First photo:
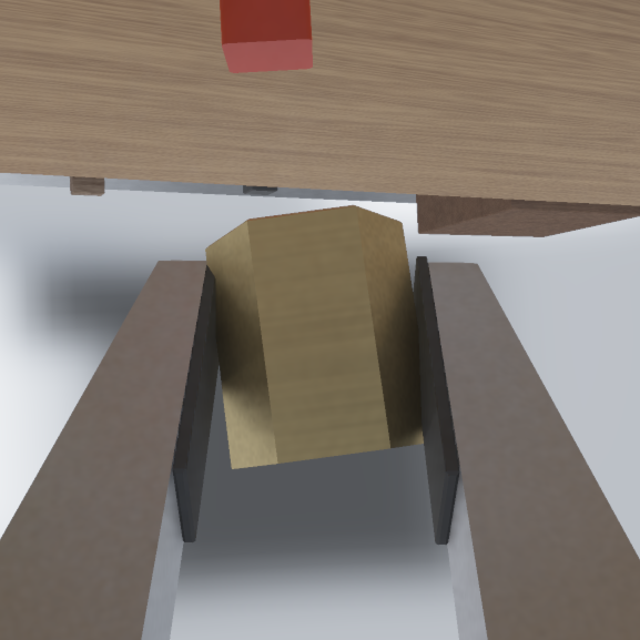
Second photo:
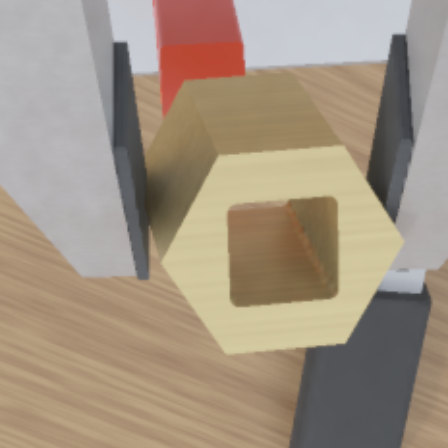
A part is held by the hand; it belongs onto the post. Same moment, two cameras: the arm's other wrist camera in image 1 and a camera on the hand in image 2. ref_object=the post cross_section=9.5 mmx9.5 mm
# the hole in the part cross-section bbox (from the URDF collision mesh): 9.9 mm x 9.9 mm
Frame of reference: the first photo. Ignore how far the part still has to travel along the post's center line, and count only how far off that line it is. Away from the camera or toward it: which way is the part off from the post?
away

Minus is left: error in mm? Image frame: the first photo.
2.7 mm

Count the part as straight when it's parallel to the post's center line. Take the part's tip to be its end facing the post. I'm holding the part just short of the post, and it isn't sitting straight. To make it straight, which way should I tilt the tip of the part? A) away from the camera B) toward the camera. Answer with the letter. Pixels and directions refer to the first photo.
B

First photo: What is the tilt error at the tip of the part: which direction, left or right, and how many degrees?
Left, 4°

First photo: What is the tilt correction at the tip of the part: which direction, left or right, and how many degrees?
Right, 4°
